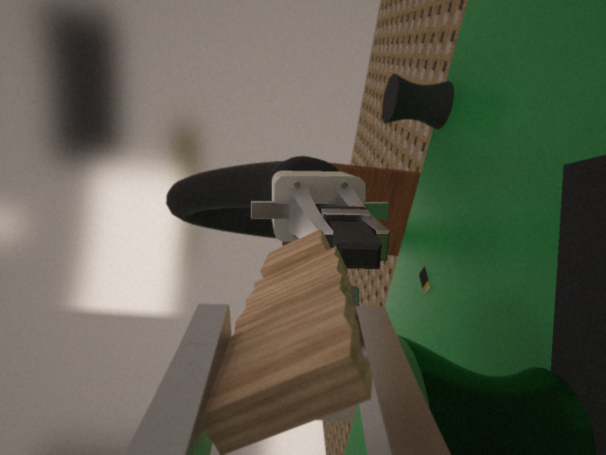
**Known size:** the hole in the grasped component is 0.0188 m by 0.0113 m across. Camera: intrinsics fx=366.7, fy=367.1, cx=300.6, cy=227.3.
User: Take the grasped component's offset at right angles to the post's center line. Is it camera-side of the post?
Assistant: Yes.

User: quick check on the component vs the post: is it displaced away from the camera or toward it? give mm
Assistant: toward the camera, 6.2 mm

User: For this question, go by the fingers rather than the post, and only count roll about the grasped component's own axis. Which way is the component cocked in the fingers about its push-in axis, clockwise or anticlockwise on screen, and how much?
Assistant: anticlockwise, 26.7°

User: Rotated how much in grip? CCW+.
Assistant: +26.7°

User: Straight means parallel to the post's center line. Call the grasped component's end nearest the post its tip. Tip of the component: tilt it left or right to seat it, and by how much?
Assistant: Left by 2.0°

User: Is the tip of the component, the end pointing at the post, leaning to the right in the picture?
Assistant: Yes

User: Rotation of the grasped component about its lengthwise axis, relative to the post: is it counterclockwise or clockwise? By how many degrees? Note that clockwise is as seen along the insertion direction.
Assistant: 26.7° counterclockwise

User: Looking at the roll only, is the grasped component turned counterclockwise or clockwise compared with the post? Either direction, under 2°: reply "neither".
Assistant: counterclockwise
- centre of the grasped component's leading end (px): (302, 258)
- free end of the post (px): (359, 257)
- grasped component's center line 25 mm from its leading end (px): (299, 281)
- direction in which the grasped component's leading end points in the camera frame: [0.05, -0.21, 0.98]
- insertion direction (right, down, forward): [0.01, -0.22, 0.98]
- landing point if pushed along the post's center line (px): (303, 255)
